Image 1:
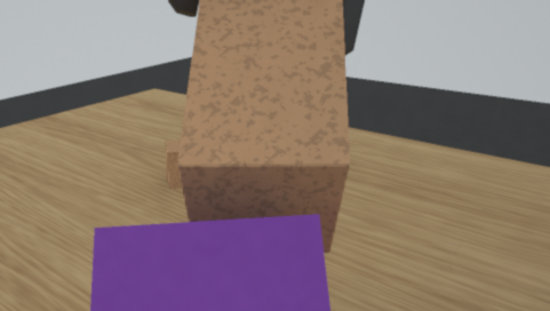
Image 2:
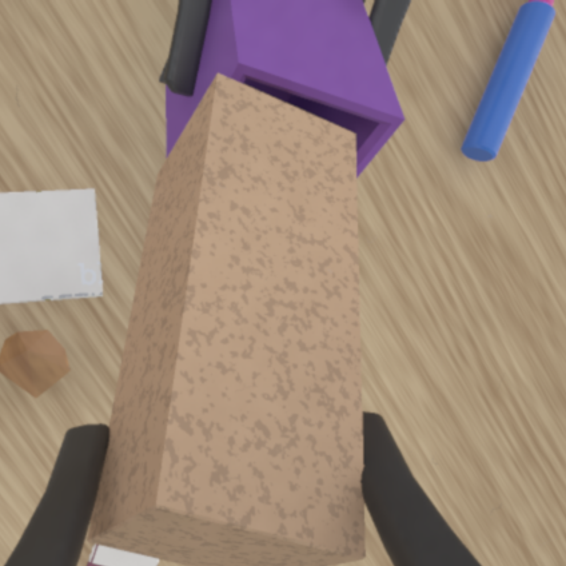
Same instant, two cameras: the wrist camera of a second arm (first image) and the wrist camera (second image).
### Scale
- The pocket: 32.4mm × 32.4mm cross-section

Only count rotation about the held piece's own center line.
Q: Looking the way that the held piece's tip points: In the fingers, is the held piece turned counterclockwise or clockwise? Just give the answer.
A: Clockwise
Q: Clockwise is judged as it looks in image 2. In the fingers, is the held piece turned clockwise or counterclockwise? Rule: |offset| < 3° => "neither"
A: Clockwise
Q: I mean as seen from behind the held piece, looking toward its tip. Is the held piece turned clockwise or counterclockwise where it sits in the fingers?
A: Clockwise
